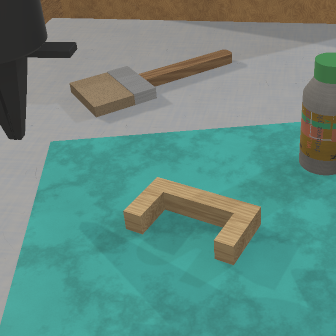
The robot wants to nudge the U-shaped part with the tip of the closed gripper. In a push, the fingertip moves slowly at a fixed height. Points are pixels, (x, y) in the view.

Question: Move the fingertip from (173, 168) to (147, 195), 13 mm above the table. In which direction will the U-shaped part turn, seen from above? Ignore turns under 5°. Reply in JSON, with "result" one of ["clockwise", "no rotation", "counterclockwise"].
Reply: {"result": "counterclockwise"}
